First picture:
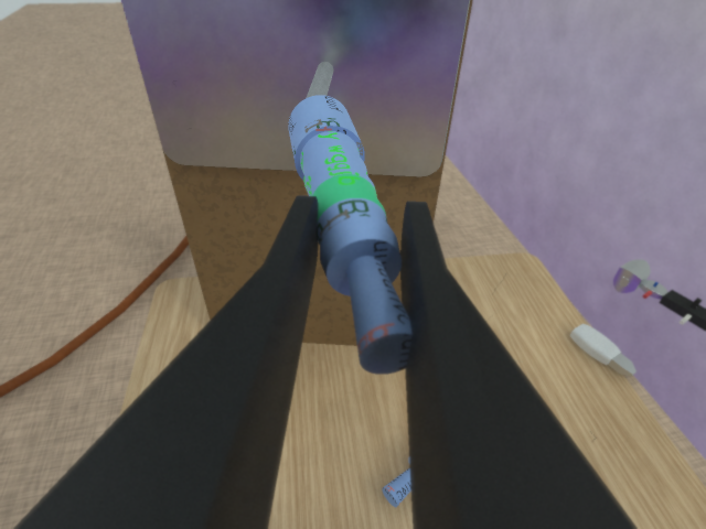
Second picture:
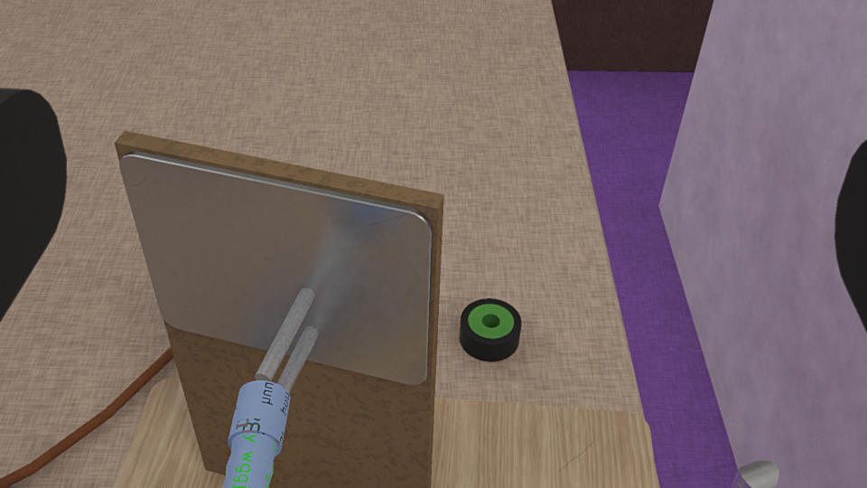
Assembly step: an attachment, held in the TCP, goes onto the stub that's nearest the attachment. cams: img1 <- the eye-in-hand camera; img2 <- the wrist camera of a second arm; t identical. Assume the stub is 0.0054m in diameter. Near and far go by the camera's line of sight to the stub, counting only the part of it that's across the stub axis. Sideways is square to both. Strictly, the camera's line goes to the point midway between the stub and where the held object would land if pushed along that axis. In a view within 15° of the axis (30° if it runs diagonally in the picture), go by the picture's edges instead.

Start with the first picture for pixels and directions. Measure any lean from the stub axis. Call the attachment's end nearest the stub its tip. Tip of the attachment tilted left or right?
Left
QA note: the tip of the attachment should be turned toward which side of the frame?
Right
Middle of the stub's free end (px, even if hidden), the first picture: [310, 115]
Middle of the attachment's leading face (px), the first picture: [319, 126]
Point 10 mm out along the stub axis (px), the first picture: [305, 131]
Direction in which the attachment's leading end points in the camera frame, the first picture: [-0.19, -0.65, 0.73]
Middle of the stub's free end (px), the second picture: [262, 379]
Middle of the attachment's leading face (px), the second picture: [264, 395]
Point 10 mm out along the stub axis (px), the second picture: [249, 403]
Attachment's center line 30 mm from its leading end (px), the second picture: [247, 480]
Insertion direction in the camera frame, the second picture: [0.27, -0.66, 0.70]
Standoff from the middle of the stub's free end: 5.3 mm
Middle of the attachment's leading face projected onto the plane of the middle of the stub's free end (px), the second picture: [271, 382]
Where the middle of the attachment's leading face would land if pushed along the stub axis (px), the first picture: [321, 117]
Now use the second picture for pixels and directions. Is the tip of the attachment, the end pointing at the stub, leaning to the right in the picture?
No
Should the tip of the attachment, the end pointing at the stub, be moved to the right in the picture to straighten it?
Yes
